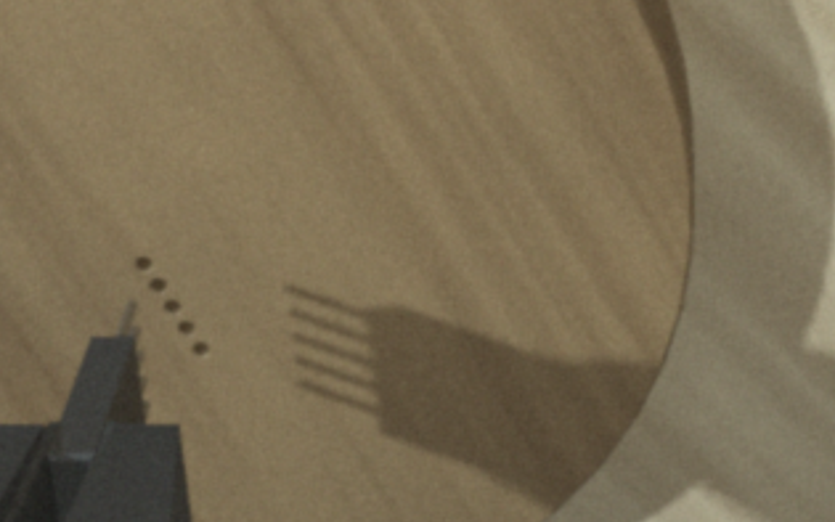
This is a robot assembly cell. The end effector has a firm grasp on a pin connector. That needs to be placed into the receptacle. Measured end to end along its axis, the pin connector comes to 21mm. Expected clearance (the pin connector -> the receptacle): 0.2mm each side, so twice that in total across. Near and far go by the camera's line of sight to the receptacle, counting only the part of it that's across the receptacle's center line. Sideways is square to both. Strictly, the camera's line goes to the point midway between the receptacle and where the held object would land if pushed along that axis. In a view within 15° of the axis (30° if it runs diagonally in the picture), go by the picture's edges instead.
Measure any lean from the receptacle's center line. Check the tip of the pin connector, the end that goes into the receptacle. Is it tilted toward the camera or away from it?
Away from it
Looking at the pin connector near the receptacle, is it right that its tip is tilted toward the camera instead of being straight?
No
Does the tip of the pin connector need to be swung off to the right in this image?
Yes.
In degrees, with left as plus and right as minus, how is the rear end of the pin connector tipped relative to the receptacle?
-4°
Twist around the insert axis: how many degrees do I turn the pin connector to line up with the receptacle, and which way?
25°, counterclockwise
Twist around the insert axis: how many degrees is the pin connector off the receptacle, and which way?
25°, clockwise
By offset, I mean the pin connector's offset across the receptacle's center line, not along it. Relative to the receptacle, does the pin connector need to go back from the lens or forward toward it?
Back from the lens, 2.0 mm.
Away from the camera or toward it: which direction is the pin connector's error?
Toward the camera.
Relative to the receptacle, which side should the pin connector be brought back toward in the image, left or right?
Right
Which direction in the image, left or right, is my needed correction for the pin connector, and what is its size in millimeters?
Right, 1.1 mm
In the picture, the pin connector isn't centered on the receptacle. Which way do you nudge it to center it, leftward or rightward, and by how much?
Rightward, 1.1 mm
